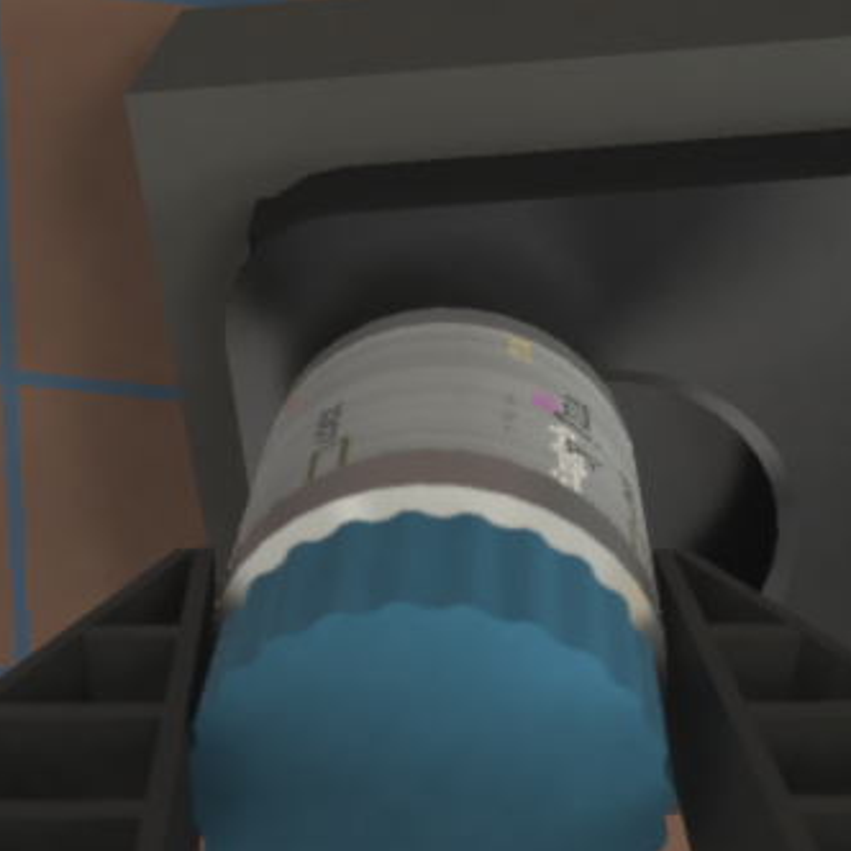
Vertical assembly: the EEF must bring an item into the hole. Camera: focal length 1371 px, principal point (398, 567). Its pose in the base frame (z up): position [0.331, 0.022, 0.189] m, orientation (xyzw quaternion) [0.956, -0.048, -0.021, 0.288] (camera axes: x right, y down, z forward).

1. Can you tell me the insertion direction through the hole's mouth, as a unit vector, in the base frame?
[0.00, 0.00, -1.00]
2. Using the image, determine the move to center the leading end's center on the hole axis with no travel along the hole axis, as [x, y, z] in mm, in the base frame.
[15.3, -17.3, 0.0]
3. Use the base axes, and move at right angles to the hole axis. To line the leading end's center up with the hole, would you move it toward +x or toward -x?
+x
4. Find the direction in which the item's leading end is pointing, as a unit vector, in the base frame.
[0.05, -0.02, -1.00]
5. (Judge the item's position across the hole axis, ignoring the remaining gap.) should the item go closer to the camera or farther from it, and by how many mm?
farther from the camera, 18.1 mm
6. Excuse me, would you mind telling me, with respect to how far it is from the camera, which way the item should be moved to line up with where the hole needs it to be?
Farther from the camera
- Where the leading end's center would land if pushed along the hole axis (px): (447, 431)
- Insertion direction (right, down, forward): [0.01, -0.55, 0.83]
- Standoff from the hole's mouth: 8.6 mm
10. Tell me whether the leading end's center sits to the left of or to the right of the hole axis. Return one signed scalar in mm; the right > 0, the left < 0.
-14.4
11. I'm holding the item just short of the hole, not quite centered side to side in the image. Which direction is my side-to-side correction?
Rightward.
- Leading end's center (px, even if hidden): (449, 471)
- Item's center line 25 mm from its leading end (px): (439, 608)
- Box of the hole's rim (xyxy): [409, 387, 780, 698]
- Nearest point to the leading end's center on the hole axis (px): (601, 597)
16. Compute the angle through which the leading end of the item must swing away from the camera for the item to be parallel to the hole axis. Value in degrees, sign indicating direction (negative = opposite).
-1
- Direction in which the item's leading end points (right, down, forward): [0.06, -0.54, 0.84]
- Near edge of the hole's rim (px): (577, 388)
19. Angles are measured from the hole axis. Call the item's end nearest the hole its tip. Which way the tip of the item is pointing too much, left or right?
It points too much to the right.
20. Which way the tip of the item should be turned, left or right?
It should be turned to the left.
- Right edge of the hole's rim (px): (781, 531)
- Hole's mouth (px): (593, 554)
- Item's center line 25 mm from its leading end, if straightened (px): (454, 611)
